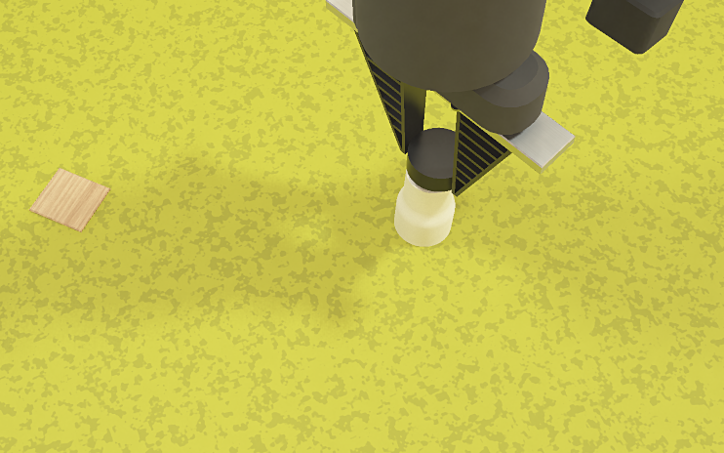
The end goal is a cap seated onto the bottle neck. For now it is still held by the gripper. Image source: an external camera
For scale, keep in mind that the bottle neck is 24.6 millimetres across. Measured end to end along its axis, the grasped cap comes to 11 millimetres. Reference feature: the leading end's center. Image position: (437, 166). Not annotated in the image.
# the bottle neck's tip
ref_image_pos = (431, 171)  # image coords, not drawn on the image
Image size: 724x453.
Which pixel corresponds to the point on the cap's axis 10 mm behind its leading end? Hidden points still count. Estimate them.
(439, 154)
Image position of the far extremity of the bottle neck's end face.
(435, 152)
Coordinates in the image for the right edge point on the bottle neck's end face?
(455, 175)
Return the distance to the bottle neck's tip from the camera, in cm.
50.1 cm
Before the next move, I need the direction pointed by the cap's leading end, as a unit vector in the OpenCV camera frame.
[0.03, 0.56, 0.83]
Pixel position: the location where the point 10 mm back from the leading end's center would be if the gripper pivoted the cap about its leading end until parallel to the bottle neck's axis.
(439, 154)
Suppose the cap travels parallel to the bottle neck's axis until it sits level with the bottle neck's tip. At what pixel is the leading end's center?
(436, 174)
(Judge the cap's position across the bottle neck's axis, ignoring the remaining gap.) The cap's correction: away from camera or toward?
Away from the camera.
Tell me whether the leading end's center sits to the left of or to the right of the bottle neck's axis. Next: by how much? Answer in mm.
2.4 mm right
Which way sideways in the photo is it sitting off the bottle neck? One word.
right
